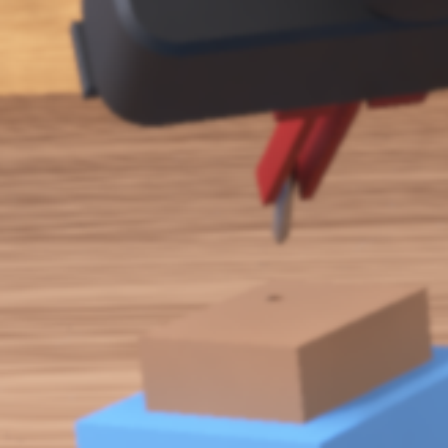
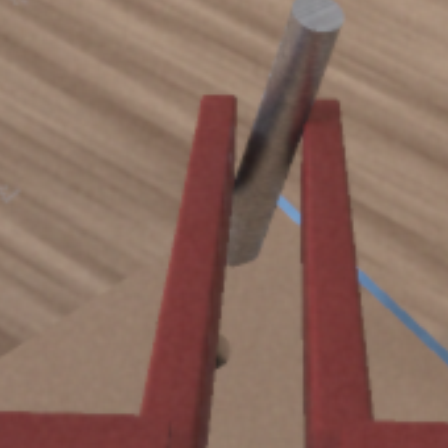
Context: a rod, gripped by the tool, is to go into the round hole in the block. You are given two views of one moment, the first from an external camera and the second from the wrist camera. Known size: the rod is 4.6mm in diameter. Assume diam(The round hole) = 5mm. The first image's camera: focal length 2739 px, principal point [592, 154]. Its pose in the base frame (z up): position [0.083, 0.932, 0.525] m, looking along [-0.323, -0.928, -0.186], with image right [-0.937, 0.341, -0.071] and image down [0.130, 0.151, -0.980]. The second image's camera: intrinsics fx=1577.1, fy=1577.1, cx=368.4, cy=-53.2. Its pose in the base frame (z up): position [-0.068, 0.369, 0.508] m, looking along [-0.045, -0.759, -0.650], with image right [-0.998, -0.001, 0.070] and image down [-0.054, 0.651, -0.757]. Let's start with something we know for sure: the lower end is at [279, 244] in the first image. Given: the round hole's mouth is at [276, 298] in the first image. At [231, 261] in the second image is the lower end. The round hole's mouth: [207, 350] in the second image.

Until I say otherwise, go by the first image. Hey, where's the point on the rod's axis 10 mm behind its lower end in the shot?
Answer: [283, 205]

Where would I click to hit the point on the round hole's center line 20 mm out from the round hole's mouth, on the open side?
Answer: [269, 221]

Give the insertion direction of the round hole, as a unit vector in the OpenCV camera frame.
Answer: [0.07, 0.98, 0.19]

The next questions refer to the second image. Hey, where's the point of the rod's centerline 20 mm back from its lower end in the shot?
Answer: [277, 130]

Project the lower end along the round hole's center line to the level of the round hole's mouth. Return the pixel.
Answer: [230, 341]

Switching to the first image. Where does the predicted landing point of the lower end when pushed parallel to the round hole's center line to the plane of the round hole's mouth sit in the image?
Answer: [284, 295]

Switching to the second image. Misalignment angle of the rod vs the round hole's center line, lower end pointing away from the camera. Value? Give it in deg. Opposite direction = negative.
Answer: 1

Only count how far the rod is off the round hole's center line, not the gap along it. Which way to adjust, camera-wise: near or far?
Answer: Near.

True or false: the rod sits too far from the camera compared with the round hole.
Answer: True

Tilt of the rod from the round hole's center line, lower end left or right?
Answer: Left

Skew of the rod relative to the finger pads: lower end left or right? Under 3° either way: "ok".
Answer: Left

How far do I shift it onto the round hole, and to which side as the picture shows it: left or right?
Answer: 2.4 mm to the left

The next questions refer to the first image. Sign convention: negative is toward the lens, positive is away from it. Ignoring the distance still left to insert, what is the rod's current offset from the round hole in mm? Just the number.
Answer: 1.8

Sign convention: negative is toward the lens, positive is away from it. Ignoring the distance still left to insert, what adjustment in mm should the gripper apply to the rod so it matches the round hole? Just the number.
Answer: -1.8
